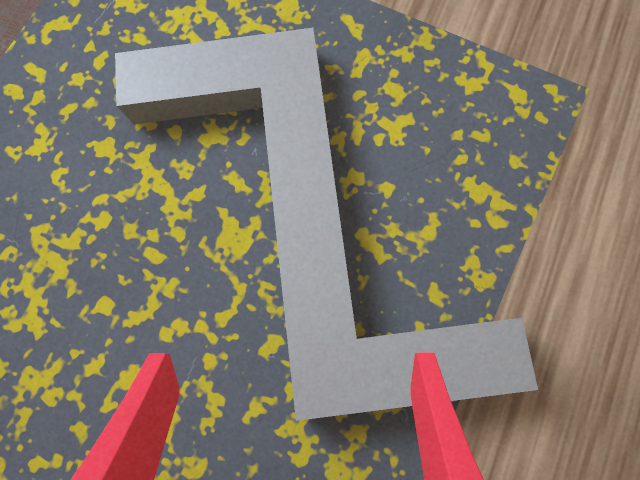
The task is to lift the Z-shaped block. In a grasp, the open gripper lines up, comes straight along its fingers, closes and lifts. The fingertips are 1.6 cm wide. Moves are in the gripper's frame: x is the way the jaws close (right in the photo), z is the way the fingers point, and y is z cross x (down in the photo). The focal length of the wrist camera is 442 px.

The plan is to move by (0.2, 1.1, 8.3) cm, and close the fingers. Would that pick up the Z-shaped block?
Yes
